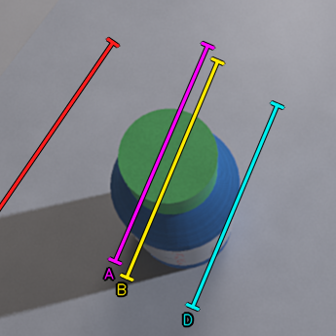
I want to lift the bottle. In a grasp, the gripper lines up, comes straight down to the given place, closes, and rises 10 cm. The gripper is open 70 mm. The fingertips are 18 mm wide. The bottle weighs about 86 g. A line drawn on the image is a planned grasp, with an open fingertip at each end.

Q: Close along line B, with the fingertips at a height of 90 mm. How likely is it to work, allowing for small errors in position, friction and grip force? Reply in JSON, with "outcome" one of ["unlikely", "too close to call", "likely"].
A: {"outcome": "likely"}
